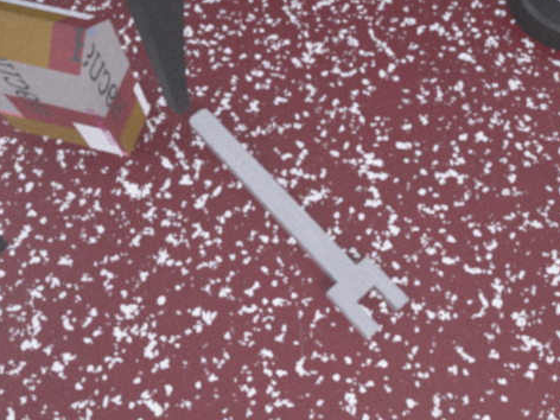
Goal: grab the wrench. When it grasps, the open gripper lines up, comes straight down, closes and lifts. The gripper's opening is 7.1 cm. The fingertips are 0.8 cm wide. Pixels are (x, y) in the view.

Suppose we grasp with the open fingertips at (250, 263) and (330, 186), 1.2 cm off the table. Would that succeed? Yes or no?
No
